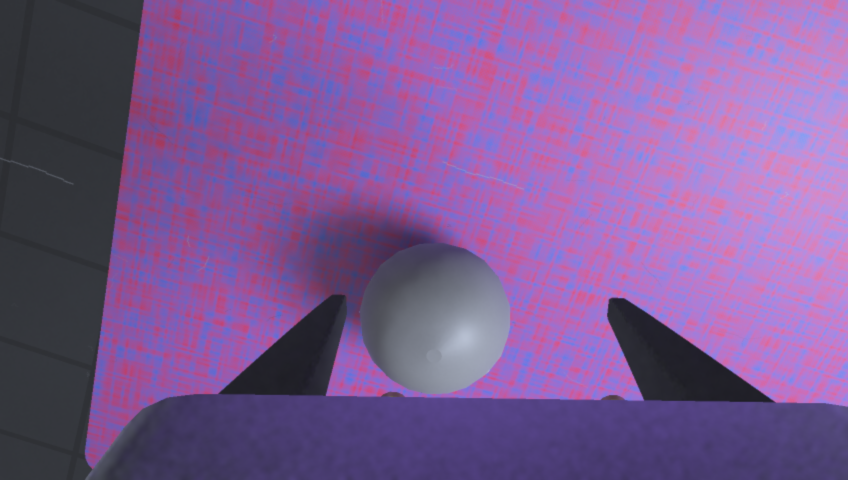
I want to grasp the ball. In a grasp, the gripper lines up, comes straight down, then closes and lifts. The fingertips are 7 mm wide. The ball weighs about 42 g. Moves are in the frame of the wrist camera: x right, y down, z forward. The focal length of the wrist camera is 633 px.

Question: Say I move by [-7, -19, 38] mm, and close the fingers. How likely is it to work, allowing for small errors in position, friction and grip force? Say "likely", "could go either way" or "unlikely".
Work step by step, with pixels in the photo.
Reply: Open fingertips: [339, 233] and [552, 235]
Their height above the table: 28 mm
Way in: clear.
Between the pads: nothing. They close 3 mm to the side of it.
Answer: unlikely

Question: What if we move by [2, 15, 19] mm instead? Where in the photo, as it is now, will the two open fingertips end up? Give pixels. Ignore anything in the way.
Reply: [360, 347] and [594, 350]

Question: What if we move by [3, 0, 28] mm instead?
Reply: [368, 295] and [591, 297]
